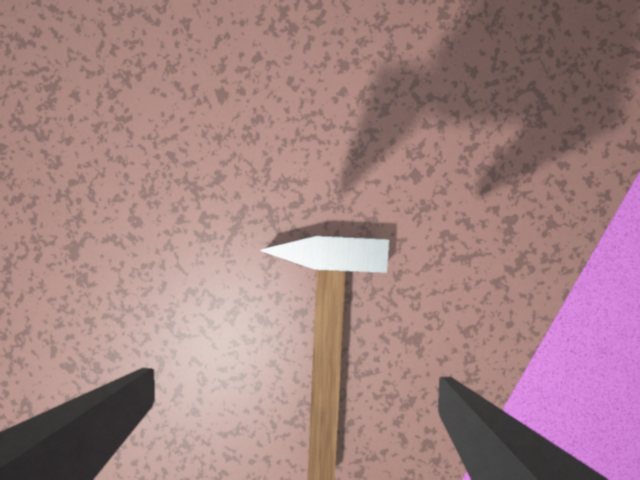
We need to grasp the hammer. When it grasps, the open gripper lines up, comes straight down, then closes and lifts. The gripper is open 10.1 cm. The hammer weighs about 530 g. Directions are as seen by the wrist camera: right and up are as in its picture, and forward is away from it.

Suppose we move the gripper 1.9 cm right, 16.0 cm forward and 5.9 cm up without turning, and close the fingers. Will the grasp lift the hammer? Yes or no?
No

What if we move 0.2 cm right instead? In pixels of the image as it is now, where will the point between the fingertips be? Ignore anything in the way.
[299, 389]

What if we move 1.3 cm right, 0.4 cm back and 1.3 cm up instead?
[331, 358]
